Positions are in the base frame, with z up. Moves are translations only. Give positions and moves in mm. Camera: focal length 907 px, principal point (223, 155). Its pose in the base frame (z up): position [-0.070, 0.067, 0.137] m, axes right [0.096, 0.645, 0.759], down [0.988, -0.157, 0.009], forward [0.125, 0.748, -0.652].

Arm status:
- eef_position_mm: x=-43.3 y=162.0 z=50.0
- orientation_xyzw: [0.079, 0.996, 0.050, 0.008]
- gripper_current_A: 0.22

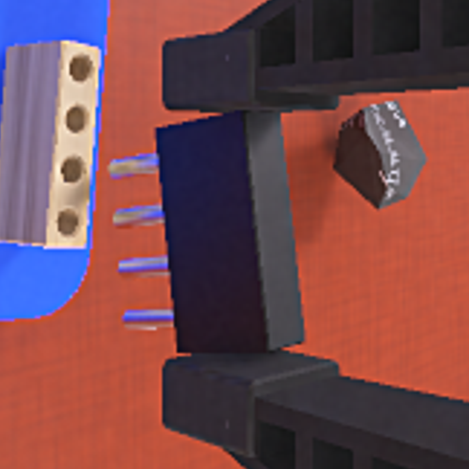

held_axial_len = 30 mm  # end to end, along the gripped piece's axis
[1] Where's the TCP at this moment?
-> x=-43.3 y=162.0 z=50.0
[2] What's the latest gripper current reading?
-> 0.22 A
